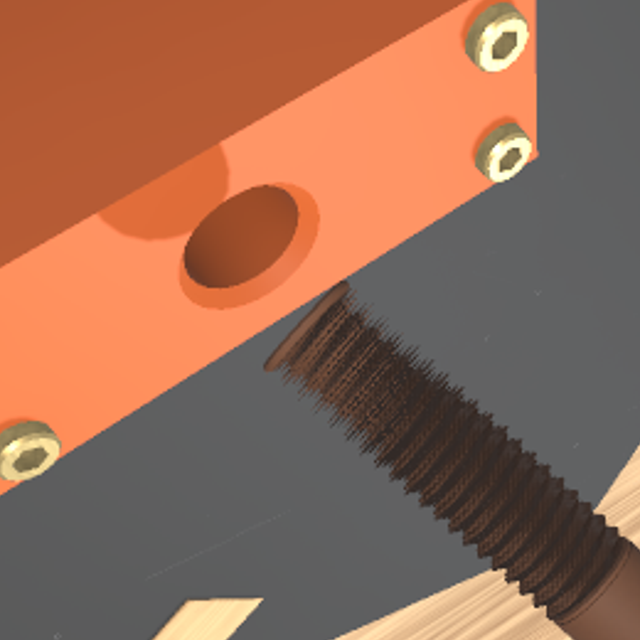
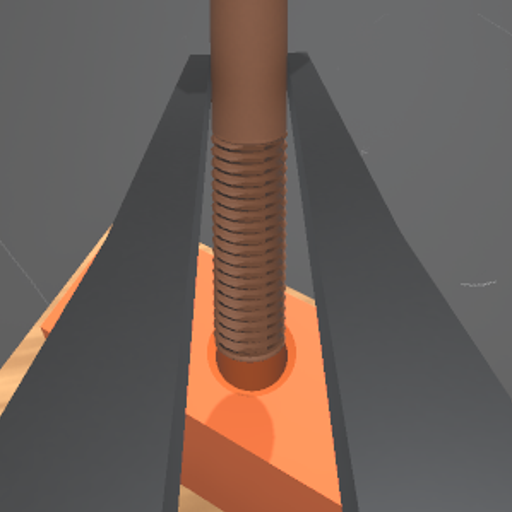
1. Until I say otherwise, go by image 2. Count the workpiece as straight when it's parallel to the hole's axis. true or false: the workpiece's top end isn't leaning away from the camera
false
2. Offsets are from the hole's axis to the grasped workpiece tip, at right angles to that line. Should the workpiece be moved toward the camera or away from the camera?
away from the camera
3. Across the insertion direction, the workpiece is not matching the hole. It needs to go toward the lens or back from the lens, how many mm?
Back from the lens, 3.8 mm.
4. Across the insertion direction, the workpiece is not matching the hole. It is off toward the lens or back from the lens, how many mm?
Toward the lens, 3.8 mm.
